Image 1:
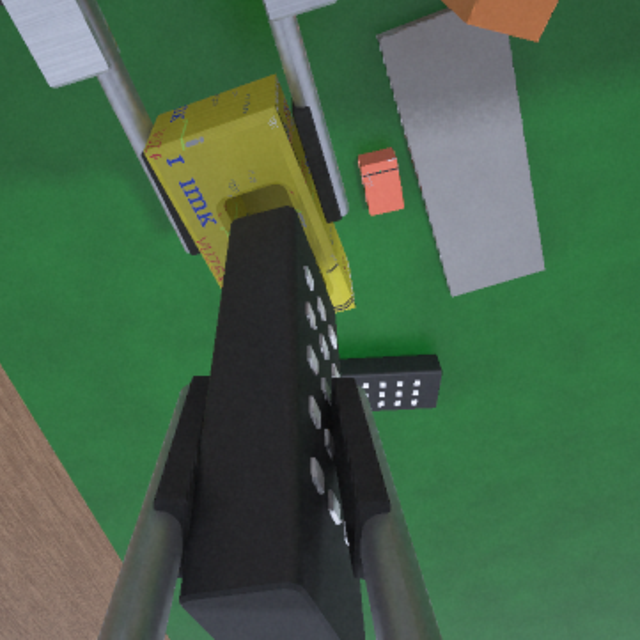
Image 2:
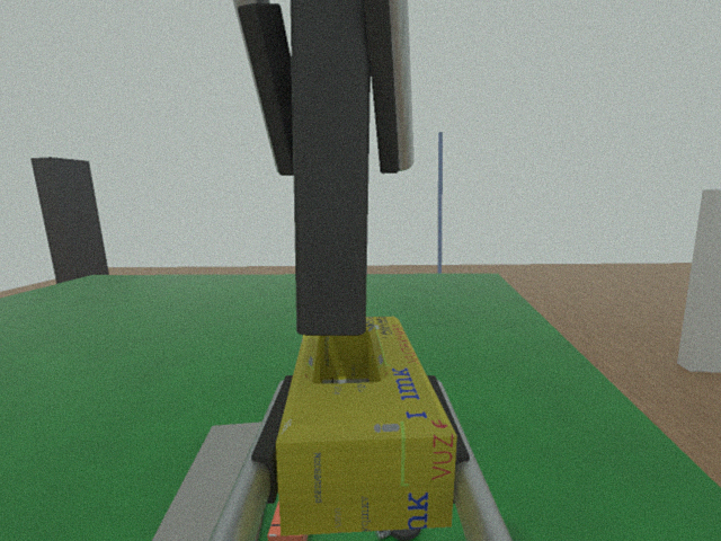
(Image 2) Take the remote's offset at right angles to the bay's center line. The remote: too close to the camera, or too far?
Too close

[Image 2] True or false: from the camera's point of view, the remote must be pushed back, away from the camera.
True

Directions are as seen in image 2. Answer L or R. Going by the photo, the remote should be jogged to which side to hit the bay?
R
